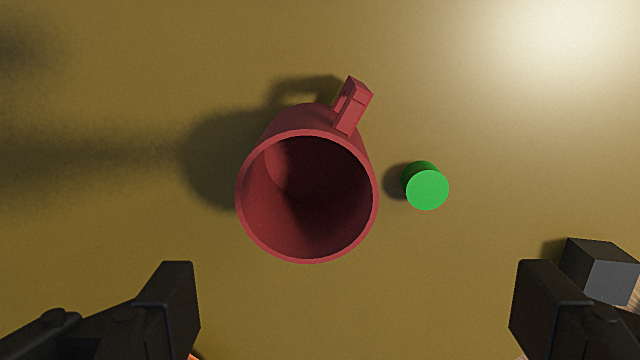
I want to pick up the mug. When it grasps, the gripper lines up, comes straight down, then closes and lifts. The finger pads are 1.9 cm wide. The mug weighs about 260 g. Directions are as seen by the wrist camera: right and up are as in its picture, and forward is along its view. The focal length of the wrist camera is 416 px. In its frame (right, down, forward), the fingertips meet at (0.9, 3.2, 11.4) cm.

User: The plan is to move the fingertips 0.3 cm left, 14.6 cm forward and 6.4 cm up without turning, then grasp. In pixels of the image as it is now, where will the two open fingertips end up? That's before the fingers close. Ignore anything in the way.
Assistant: (260, 129) and (398, 127)

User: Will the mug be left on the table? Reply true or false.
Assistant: true

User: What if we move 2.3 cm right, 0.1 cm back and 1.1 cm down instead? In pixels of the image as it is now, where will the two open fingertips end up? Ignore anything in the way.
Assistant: (279, 336) and (598, 336)

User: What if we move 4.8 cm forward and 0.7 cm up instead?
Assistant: (233, 243) and (455, 242)

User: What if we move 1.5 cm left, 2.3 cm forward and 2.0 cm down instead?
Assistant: (172, 336) and (433, 336)
